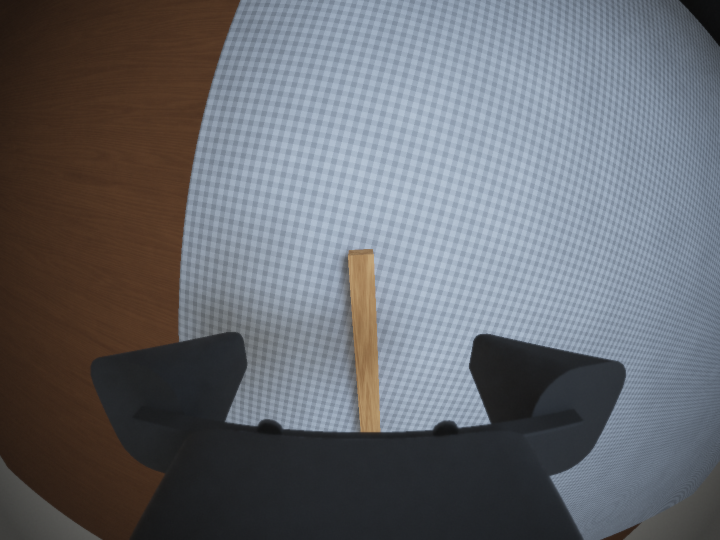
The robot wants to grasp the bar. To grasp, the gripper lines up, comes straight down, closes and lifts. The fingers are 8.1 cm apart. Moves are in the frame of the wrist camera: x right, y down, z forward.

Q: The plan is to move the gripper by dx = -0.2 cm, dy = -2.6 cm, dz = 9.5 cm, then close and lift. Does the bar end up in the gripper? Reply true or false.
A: false

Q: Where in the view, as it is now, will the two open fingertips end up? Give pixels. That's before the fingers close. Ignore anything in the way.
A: (293, 274) and (418, 275)
